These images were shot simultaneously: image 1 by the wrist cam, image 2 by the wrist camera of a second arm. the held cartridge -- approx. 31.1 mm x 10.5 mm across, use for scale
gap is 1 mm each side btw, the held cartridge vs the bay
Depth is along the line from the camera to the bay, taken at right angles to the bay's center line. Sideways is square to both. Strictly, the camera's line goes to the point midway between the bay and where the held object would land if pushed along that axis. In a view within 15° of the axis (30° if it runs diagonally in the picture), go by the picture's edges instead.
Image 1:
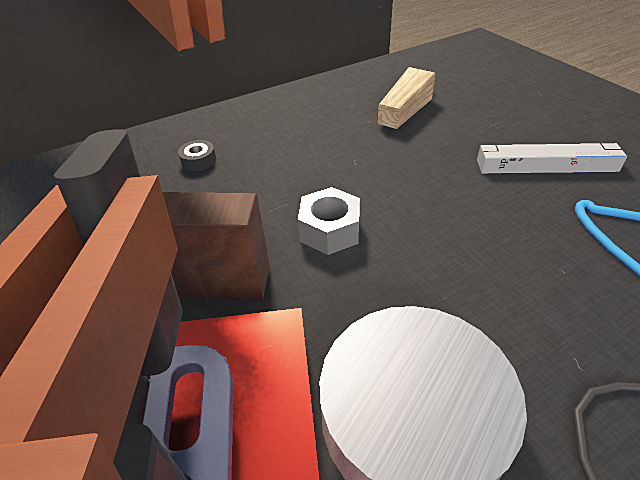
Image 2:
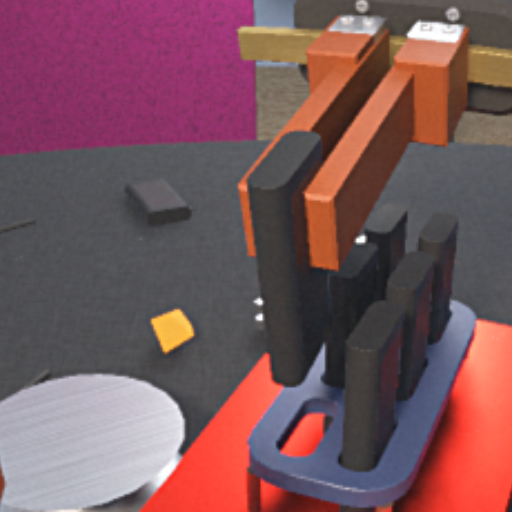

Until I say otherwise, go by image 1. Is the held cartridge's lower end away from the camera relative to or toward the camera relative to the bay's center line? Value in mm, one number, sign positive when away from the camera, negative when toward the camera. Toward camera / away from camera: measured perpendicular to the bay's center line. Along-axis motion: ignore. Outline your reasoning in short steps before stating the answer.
Image 1: tip at [161, 338], bay at [184, 404]
Image 2: tip at [301, 352], bay at [308, 425]
Let g be the gap along the axis, d the offset away from image 1's camera, and s the offset to the right in image 1
s ≈ 3.4 mm
In image 1 it looks 22.2 mm out along the axis: 0.51 g + 0.86 d - 0.02 s = 22.2
In image 2 it looks 21.9 mm out along the axis: 0.81 g - 0.58 d - 0.09 s = 21.9
Solving: g = 32.3 mm, d = 6.8 mm
=> 6.8
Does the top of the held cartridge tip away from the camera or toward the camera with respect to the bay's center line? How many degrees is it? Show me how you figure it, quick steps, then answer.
If it were straight, the held cartridge would be seen about 39° from end-on
It's seen about 49° from end-on
Its top leans 49 - 39 = 10° away from the camera, so its tip points toward the camera
=> Away, 10°
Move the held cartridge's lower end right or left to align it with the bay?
Left
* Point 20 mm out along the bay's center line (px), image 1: [169, 377]
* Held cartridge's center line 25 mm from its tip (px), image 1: [140, 279]
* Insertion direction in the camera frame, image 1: [0.04, 0.71, 0.70]
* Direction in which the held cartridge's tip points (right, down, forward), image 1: [0.06, 0.83, 0.55]
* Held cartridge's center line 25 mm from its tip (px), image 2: [296, 285]
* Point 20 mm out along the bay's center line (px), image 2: [309, 374]
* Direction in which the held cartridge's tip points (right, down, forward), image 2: [0.09, 0.65, 0.75]
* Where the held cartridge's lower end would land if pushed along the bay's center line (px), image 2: [301, 438]
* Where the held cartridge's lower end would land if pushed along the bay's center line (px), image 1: [185, 385]
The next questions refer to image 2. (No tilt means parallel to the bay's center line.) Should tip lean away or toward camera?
toward
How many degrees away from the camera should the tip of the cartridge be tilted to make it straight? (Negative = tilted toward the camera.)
-10°
